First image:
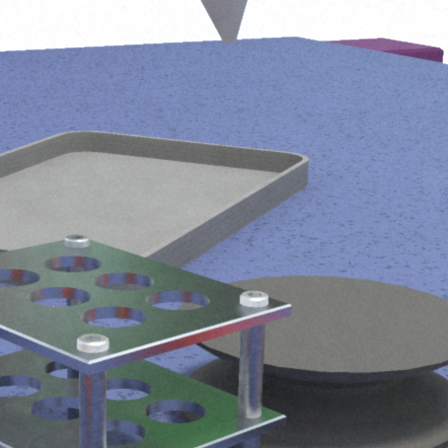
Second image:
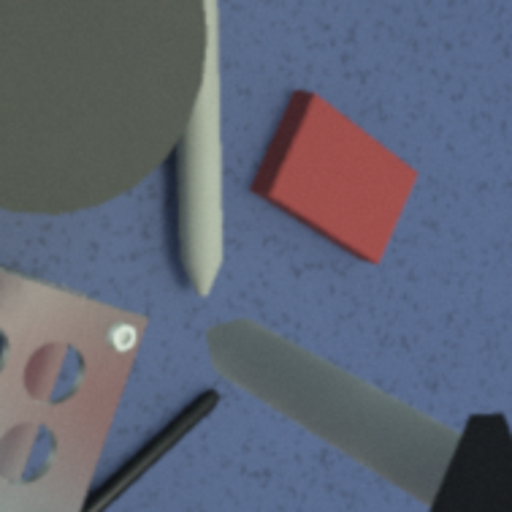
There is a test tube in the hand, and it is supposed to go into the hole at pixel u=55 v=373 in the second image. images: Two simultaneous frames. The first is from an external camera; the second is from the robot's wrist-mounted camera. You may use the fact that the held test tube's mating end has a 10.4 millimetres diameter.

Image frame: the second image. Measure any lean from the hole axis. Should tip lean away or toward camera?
toward
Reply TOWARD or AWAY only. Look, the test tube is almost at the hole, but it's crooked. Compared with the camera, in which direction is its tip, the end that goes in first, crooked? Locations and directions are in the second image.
AWAY
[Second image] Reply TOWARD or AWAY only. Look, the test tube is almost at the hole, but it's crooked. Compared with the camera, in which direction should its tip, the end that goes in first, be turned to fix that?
TOWARD
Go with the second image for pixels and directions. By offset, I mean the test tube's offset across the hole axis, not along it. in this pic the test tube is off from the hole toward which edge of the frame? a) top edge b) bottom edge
a
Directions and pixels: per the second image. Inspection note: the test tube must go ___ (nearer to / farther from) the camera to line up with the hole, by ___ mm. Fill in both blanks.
Farther from, 8 mm
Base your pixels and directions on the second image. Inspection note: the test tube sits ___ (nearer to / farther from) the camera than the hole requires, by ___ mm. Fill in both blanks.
Nearer to, 8 mm
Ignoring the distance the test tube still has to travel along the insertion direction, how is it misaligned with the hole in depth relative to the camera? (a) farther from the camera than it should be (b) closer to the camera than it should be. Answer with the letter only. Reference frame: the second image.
b
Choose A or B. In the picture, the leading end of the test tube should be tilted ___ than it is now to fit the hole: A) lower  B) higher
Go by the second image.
A
